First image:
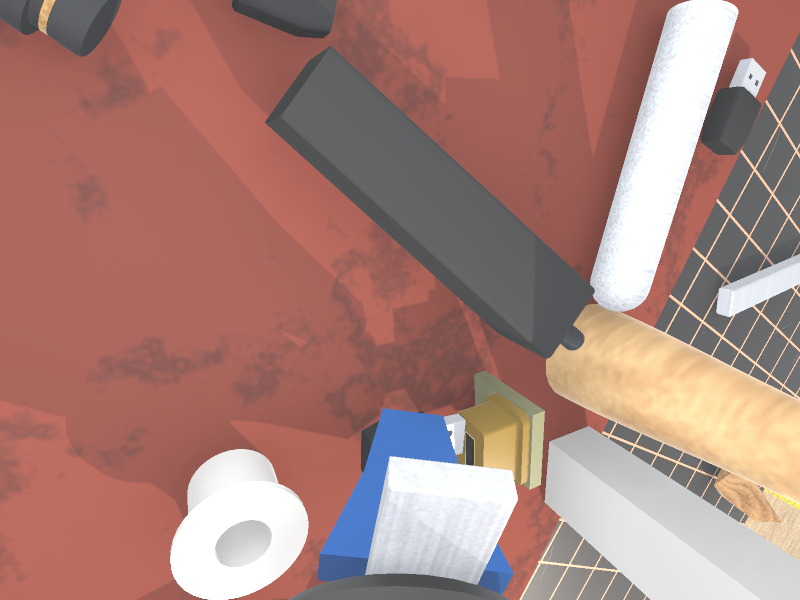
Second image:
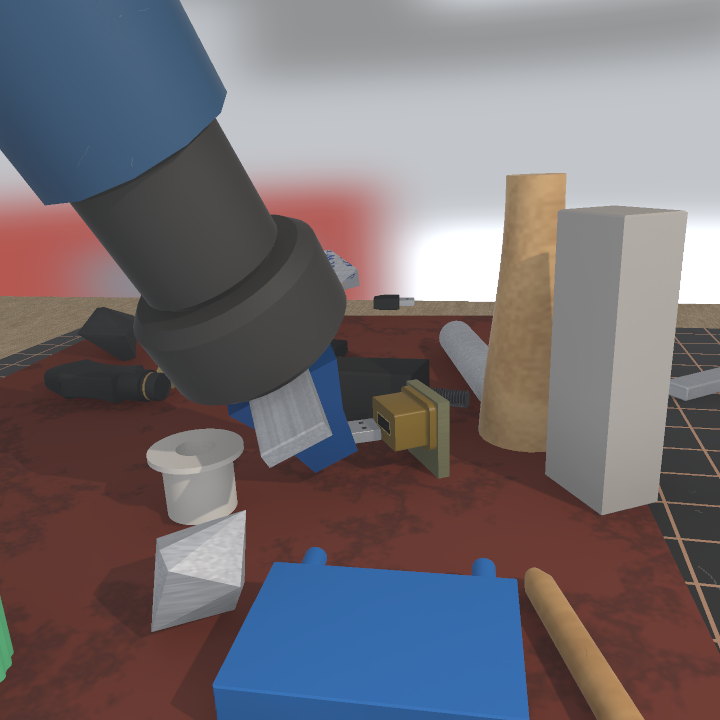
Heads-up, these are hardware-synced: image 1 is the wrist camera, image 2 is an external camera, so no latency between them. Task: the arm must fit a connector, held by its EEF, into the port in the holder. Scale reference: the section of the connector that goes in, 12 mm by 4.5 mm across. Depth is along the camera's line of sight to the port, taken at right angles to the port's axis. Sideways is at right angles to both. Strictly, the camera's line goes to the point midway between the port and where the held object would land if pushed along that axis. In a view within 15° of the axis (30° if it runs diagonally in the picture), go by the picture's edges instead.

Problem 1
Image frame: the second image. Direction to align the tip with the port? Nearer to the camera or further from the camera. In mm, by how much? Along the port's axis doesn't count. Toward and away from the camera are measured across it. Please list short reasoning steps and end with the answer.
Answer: The second image: tip at [377, 428], port at [383, 423]
The first image: tip at [460, 433], port at [469, 452]
Let g be the gap along the axis, d the offset away from the second image's camera, and s the offset downward in the second image
s ≈ 1.6 mm
In the second image it looks 2.8 mm out along the axis: 0.94 g + 0.34 d = 2.8
In the first image it looks -6.3 mm across the axis (down is positive): -0.95 d - 0.32 s = -6.3
Solving: g = 0.8 mm, d = 6.1 mm
Final answer: Nearer, 6.1 mm
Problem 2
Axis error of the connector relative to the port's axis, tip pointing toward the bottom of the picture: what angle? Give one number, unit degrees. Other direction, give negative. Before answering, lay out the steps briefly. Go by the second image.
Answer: Tip at [377, 428]
10 mm back along its center line: [352, 432]
If it were straight, that would be at [352, 433]
The difference has a component of 1.2 px toward the top of the picture
At about 2.64 px/mm, that's 1.2 / 2.64 = 0.5 mm
Its tail end leans asin(0.5 / 10) = 3° that way, so its tip points toward the bottom of the picture
Final answer: 3
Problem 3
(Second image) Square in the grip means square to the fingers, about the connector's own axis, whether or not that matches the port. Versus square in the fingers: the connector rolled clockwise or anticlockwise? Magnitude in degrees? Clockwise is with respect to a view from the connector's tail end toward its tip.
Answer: Anticlockwise, 18°
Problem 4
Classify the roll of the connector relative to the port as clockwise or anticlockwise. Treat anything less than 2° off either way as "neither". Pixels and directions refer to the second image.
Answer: neither
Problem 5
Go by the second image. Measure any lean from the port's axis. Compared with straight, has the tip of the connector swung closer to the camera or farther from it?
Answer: closer
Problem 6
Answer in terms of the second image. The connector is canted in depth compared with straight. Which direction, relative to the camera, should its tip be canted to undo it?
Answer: Away from the camera
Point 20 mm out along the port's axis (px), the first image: [413, 474]
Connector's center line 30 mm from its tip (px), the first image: [373, 454]
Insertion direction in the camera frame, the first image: [0.90, -0.19, 0.40]
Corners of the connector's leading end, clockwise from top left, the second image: [373, 417], [381, 429], [381, 440], [373, 428]
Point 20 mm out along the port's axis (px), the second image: [333, 432]
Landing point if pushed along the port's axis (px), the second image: [379, 428]
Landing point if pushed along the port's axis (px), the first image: [462, 432]
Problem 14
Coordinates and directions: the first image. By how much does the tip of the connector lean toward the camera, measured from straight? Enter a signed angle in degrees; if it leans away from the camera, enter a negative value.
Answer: -4°
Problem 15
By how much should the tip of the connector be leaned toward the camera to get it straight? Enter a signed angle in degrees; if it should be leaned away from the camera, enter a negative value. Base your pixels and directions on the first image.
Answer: 4°
